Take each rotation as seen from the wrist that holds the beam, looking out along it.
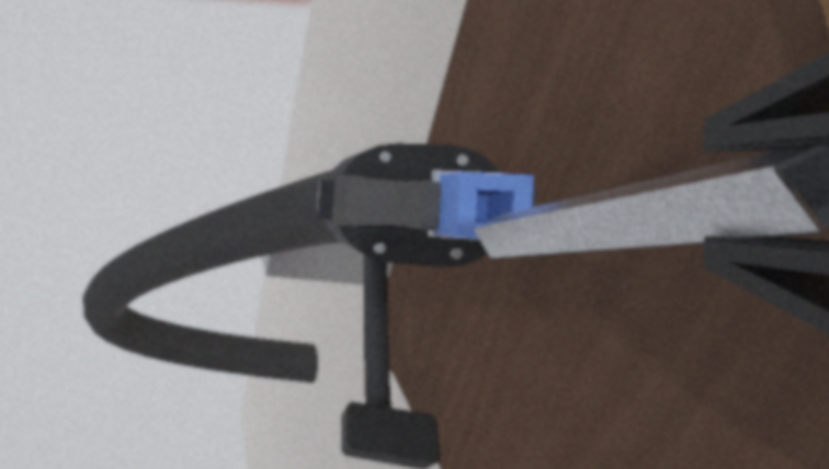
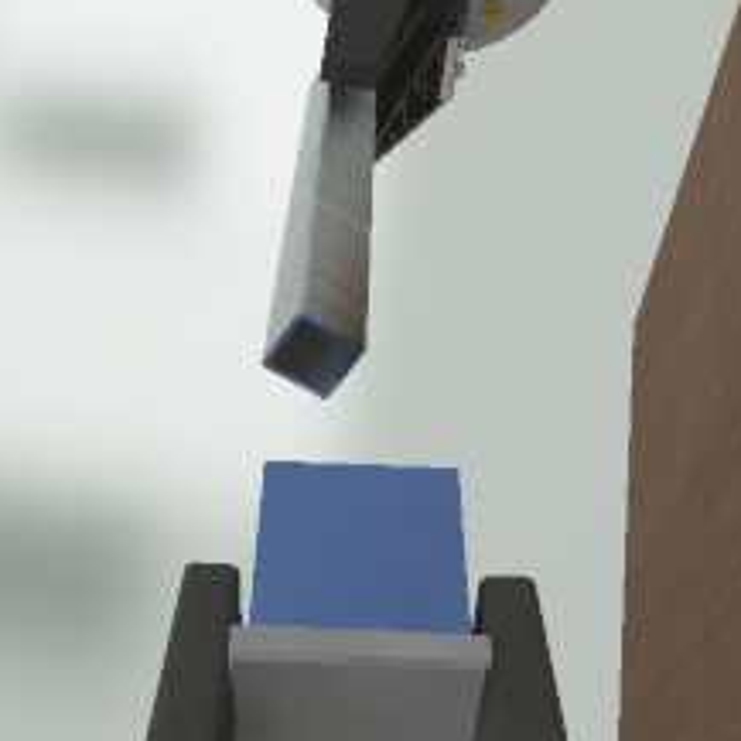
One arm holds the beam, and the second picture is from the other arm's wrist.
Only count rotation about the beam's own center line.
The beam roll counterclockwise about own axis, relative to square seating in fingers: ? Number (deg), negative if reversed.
27
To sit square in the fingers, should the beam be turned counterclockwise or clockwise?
clockwise
